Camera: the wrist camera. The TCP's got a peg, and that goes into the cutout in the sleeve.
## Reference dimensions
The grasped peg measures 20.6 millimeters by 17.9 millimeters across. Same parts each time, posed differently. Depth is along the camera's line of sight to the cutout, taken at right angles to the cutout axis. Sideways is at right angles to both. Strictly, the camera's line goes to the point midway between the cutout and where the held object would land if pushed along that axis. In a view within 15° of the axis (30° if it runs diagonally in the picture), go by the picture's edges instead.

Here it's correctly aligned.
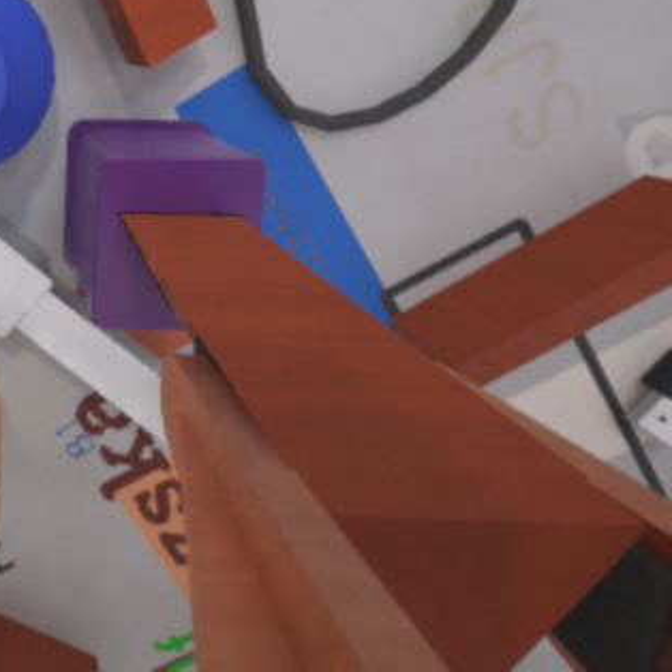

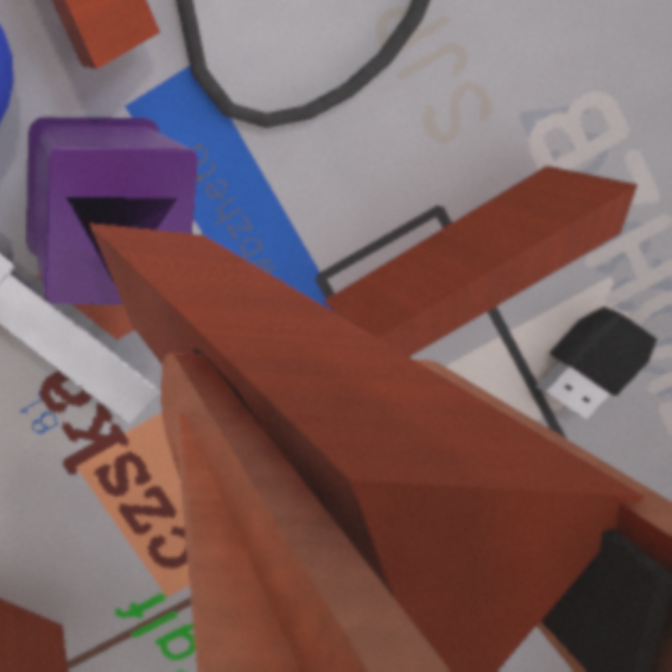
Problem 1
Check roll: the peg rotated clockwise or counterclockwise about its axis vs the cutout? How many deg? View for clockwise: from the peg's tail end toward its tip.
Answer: Clockwise, 6°
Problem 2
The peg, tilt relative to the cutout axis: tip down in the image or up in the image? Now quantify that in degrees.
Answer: Down, 3°
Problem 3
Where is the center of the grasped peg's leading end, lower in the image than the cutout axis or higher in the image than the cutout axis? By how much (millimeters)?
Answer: Lower, 2.3 mm
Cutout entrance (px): [120, 228]

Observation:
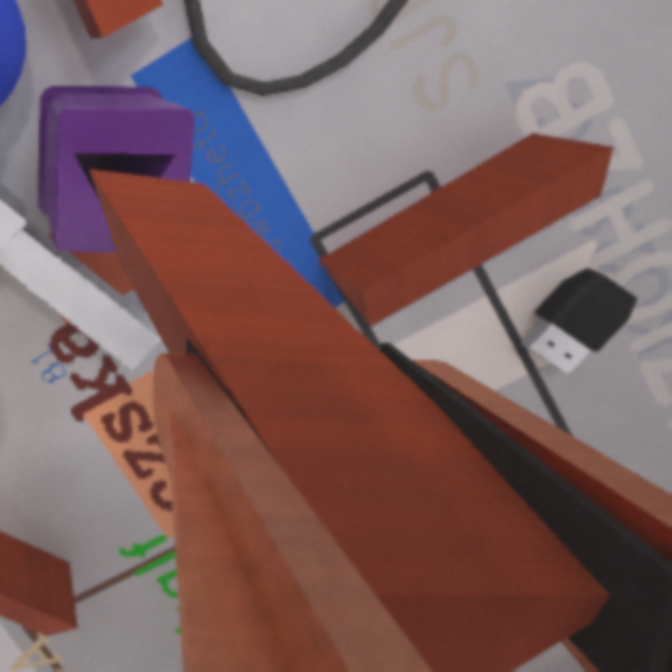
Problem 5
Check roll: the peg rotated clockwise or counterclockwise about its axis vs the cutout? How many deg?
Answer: Clockwise, 9°
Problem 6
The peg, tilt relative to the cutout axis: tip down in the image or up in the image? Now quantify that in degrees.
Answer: Up, 11°
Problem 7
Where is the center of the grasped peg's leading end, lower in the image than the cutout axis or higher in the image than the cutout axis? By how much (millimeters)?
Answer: Higher, 1.6 mm
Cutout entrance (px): [122, 182]

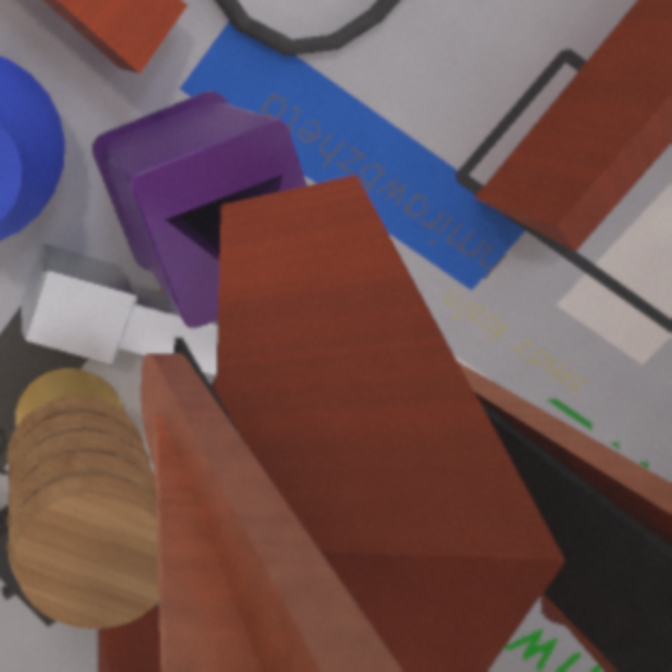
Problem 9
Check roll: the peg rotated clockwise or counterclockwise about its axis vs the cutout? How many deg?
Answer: 0°
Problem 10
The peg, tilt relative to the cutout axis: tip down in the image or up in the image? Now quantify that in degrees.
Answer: Up, 9°
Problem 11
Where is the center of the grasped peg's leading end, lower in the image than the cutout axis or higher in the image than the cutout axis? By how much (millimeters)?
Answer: Higher, 3.2 mm
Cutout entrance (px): [234, 228]

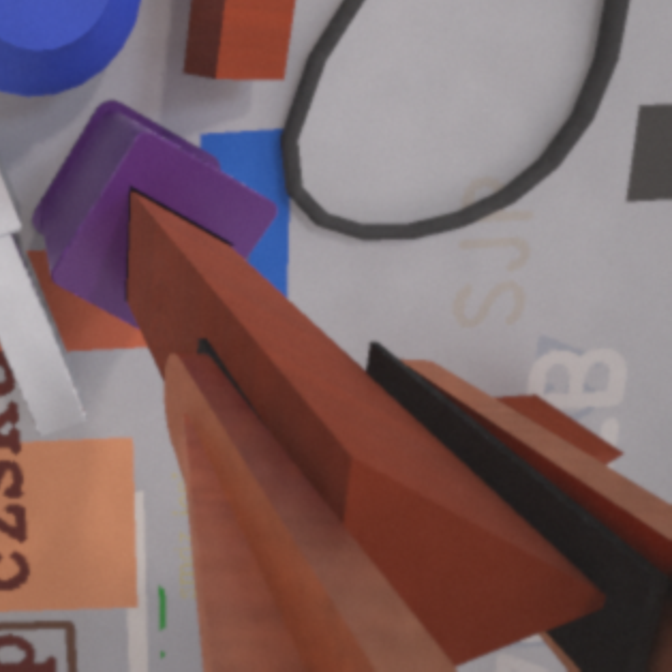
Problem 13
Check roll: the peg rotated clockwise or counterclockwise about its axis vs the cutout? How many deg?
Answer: 0°
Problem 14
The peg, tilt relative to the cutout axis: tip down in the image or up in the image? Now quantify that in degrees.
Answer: 0°
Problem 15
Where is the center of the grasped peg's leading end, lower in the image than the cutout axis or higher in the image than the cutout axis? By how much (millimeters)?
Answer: Lower, 0.2 mm
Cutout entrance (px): [162, 244]

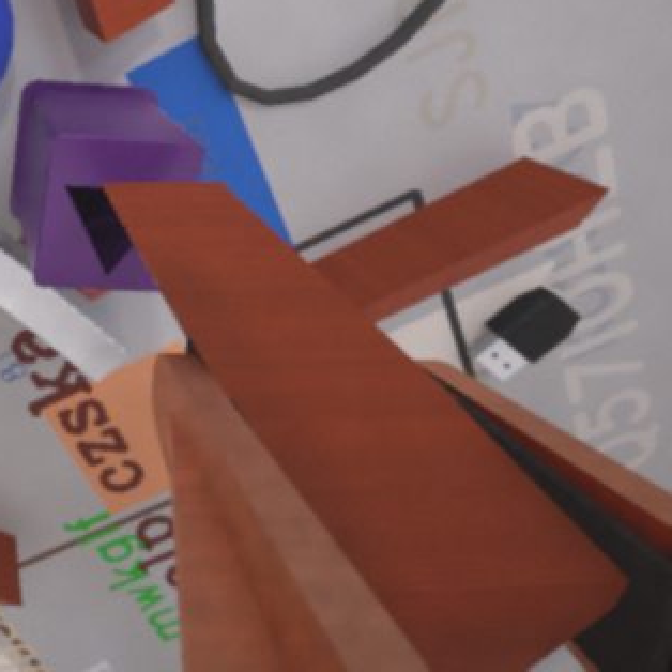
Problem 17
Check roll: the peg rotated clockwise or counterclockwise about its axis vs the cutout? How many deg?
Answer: Counterclockwise, 4°
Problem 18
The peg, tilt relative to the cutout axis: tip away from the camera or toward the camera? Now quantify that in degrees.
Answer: 0°
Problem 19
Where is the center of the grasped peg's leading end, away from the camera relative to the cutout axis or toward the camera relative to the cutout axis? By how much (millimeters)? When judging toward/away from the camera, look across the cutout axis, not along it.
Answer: Toward, 2.0 mm
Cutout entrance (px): [117, 219]

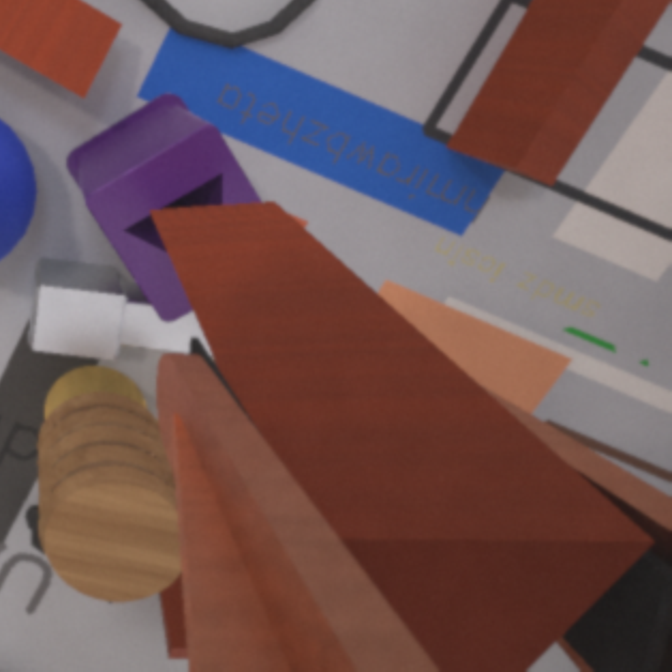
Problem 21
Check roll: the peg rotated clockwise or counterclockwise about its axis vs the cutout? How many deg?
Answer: Clockwise, 27°
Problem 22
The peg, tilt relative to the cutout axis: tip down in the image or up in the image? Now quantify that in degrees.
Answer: Up, 1°
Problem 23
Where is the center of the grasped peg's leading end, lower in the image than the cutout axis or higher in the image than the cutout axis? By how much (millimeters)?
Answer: Higher, 2.4 mm
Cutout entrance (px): [188, 228]

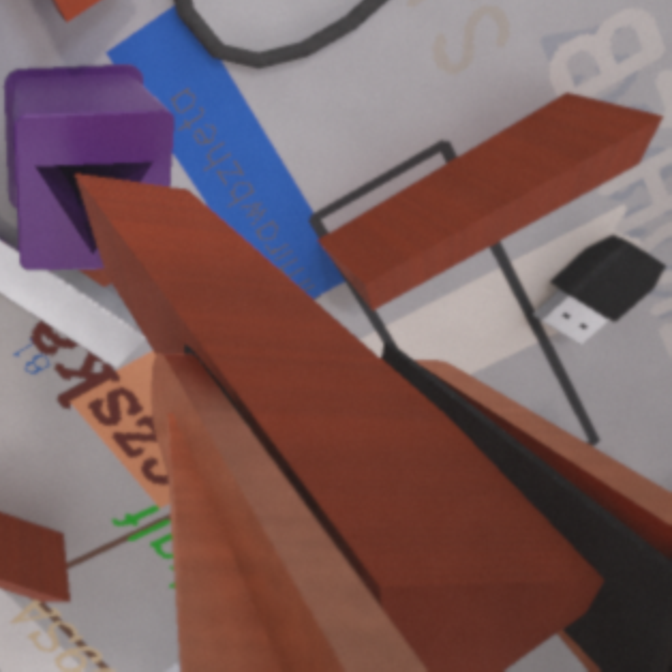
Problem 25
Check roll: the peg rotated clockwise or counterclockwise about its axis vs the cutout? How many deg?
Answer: Clockwise, 14°
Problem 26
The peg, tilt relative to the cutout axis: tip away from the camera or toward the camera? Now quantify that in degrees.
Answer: Toward, 5°
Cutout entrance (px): [93, 195]
